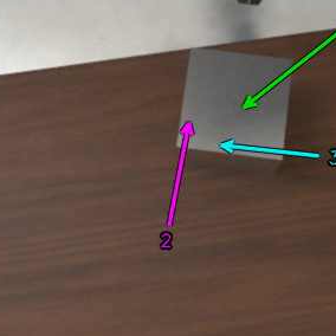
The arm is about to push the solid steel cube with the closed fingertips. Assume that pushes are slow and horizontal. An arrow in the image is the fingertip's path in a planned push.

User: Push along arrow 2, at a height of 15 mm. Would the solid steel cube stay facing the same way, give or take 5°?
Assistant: No
